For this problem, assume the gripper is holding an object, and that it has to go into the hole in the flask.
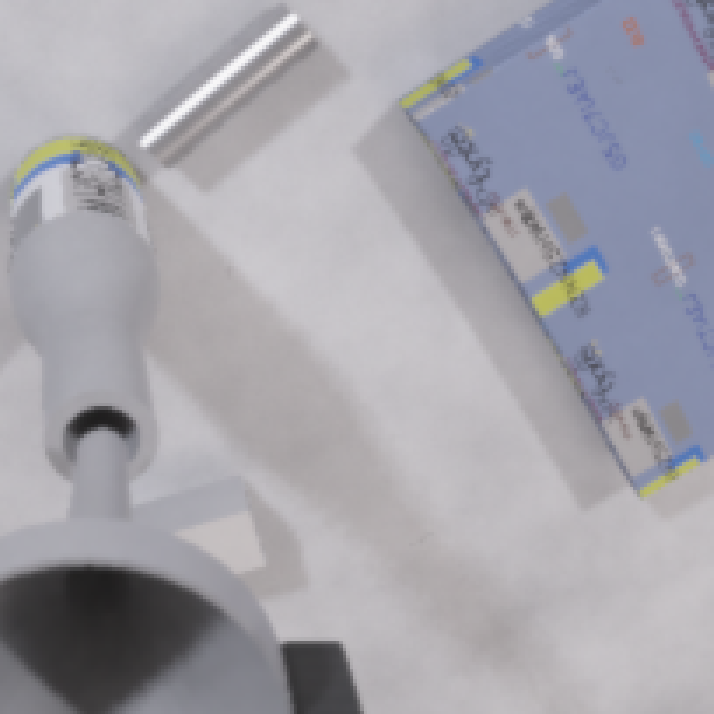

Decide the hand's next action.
Swing the object's back end 3° to the right and 8° further from the camera, pivoting on its tip. Move the object 4.0 mm further from the camera. Then slide it straight in.
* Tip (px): x=102, y=452
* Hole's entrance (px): x=101, y=440
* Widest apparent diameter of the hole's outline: 78 px
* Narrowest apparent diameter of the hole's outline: 67 px
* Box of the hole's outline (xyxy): [62, 406, 140, 473]
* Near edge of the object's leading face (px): x=100, y=429
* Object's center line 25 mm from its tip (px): x=100, y=513
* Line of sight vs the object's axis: 22°
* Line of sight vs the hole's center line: 29°
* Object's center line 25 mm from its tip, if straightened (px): x=110, y=533
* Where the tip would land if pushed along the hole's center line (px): x=99, y=420
